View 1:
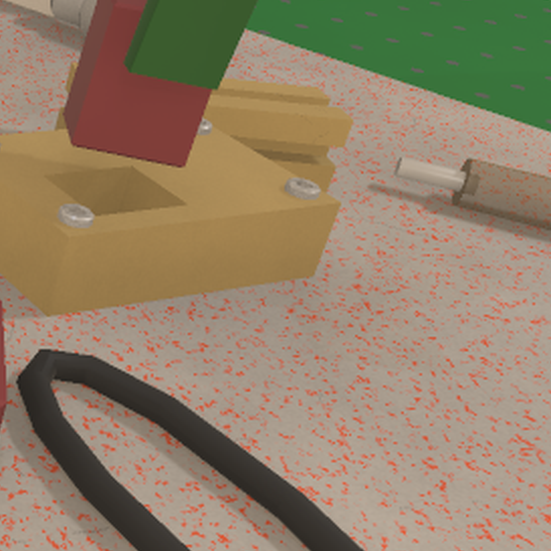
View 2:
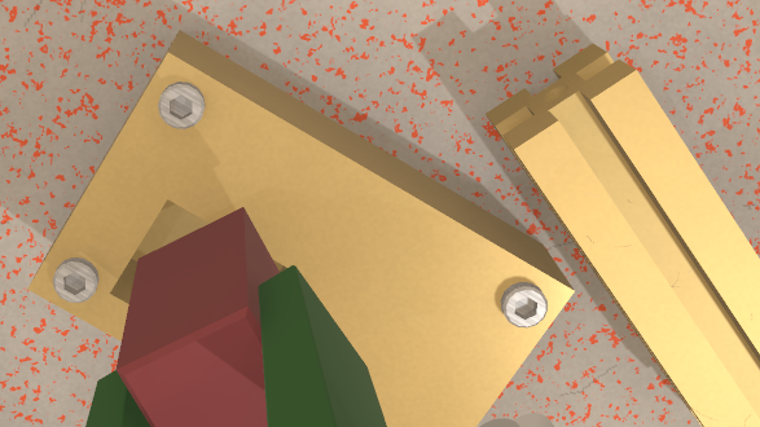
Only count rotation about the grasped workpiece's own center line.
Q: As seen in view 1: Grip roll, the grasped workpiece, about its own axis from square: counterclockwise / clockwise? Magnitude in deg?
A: 6° clockwise

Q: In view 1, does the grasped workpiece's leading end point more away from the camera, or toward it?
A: away

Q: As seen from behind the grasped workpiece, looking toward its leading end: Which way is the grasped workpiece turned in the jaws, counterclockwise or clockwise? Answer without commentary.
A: clockwise

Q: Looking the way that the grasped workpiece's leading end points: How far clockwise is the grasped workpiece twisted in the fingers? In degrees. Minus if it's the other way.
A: 6

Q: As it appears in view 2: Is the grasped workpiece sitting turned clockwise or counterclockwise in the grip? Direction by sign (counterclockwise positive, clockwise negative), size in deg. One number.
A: -6
